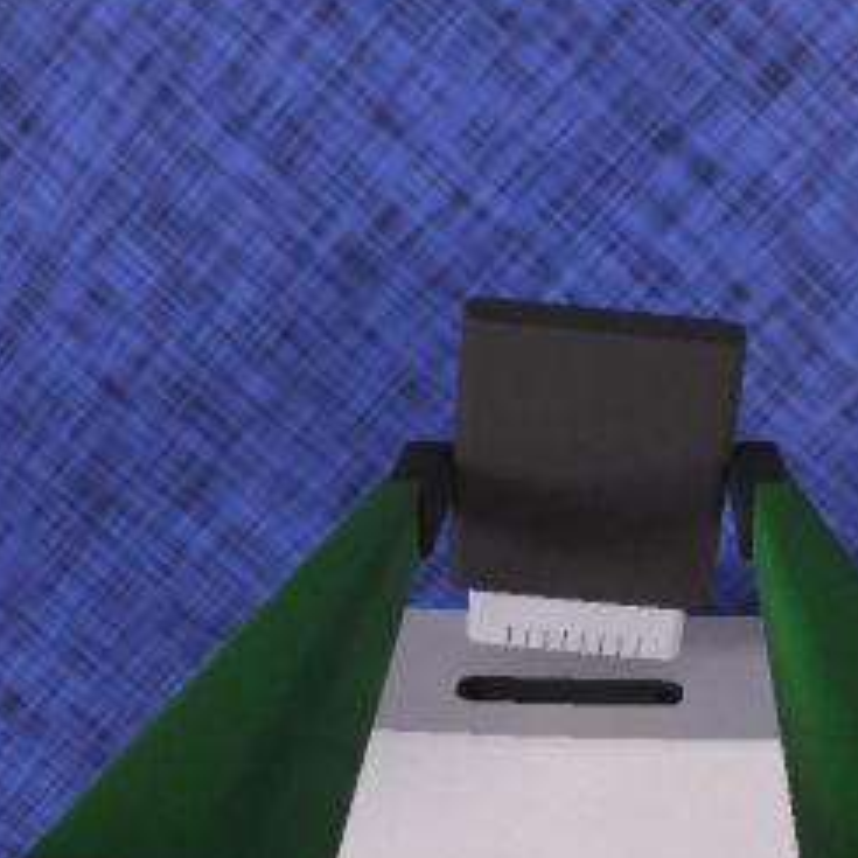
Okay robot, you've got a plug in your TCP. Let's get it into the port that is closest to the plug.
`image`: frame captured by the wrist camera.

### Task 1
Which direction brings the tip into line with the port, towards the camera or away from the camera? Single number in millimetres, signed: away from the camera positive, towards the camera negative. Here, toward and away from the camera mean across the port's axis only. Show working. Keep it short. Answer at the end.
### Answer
Tip at (573, 641), port at (569, 691)
Gap along the axis ≈ 4.5 mm
Pushed straight in, it lands at (573, 667)
Its miss has a component of 24.1 px away from the camera
Scale that way ≈ 3.39 px/mm
Offset = 24.1 / 3.39 = 7.1 mm
So: -7.1
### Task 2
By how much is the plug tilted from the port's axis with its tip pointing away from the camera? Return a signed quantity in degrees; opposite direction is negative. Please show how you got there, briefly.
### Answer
If it were straight, the plug would be seen about 61° from end-on
It's seen about 55° from end-on
Its rear end leans 61 - 55 = 6° towards the camera, so its tip points away from the camera
So: 6
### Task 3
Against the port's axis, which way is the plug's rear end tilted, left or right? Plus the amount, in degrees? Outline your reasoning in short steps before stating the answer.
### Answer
Tip at (573, 641)
50 mm back along its center line: (604, 333)
If it were straight, that would be at (575, 318)
The difference has a component of 28.8 px right
At about 7.41 px/mm, that's 28.8 / 7.41 = 3.9 mm
Its rear end leans asin(3.9 / 50) = 4° that way, so its tip points left
So: 4° right
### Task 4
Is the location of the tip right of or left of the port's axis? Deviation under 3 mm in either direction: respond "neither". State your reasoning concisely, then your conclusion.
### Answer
Tip at (573, 641), port at (569, 691)
Gap along the axis ≈ 4.5 mm
Pushed straight in, it lands at (573, 667)
Its miss has a component of 3.4 px right
Scale that way ≈ 6.77 px/mm
Offset = 3.4 / 6.77 = 0.5 mm
So: neither
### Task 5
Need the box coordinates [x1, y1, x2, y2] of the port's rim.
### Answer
[460, 677, 680, 704]
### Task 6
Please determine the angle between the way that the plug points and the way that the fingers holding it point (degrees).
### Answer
83
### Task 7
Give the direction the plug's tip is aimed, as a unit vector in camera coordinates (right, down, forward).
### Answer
[-0.10, 0.93, 0.35]
